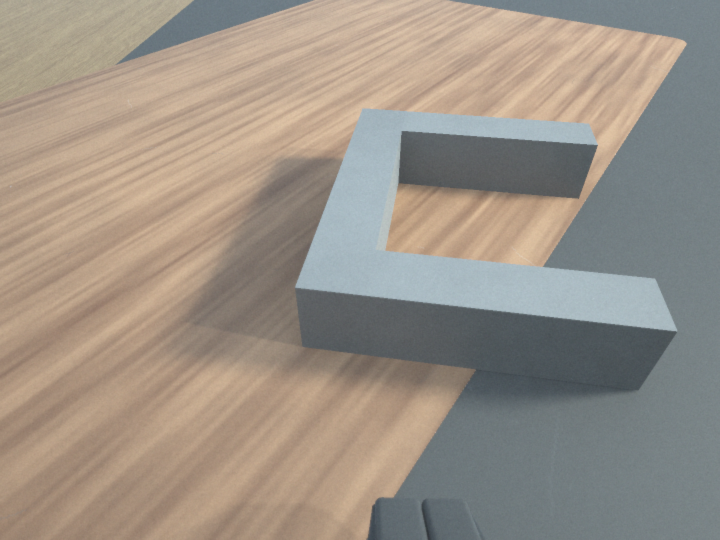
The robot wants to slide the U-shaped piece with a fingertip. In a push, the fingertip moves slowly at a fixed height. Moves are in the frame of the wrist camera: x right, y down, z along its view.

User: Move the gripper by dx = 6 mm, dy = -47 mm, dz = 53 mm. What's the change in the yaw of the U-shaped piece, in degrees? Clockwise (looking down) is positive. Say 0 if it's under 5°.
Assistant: 0

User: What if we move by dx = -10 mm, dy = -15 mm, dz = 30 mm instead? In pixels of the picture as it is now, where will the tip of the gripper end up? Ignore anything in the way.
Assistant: (363, 406)

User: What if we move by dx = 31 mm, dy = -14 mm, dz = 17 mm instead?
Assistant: (556, 426)
